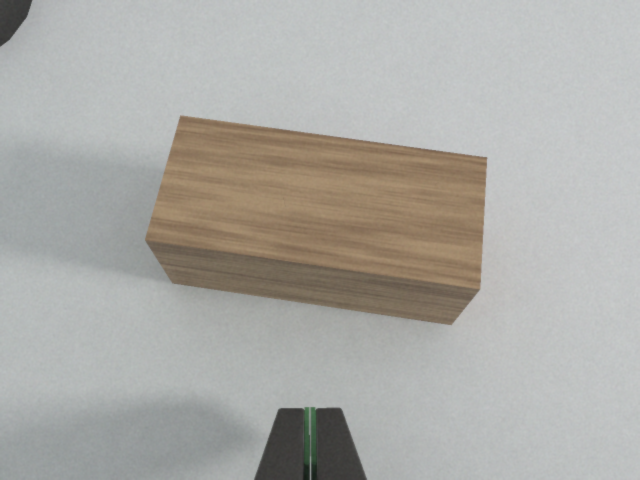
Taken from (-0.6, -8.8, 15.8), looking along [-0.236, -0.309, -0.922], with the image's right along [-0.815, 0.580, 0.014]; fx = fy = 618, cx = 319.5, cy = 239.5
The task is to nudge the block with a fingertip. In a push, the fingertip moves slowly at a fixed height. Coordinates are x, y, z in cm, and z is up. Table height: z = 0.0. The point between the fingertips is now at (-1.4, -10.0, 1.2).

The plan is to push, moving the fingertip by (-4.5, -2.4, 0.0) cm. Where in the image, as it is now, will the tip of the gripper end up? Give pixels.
(398, 240)

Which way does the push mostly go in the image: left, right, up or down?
up

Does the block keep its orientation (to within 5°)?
No
